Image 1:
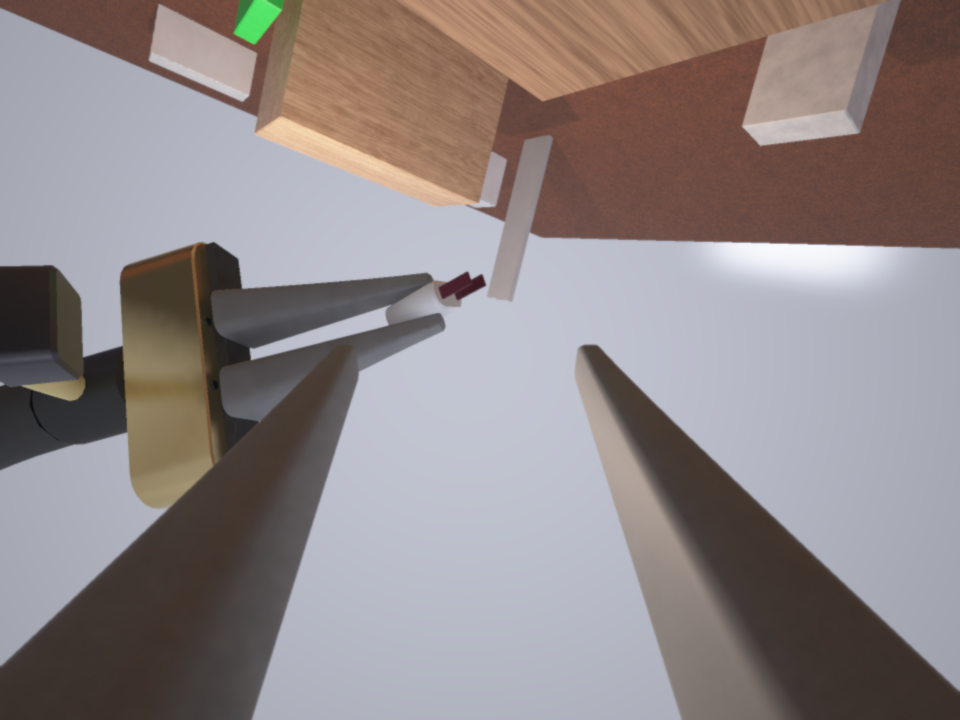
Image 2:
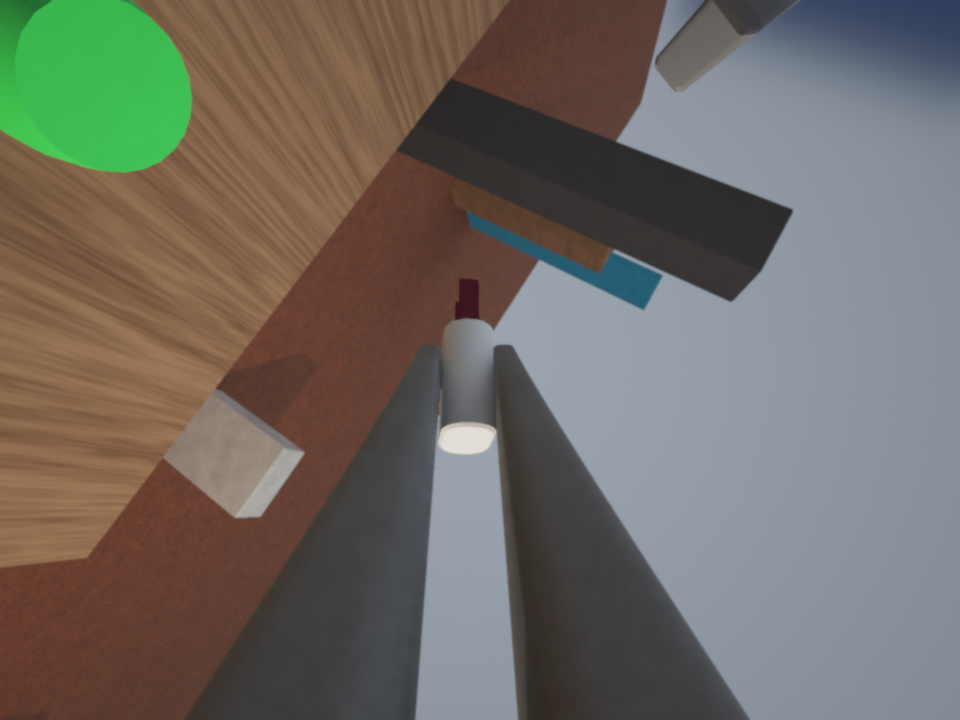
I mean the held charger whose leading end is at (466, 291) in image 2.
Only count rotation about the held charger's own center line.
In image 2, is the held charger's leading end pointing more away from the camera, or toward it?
away
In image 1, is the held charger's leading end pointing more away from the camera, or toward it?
toward
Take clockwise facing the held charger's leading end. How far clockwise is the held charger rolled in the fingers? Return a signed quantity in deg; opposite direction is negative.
-7
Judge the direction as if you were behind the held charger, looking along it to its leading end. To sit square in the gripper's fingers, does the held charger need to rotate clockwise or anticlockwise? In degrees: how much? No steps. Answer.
anticlockwise, 7 deg
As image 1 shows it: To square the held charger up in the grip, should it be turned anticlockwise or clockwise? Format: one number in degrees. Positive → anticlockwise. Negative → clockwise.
-7
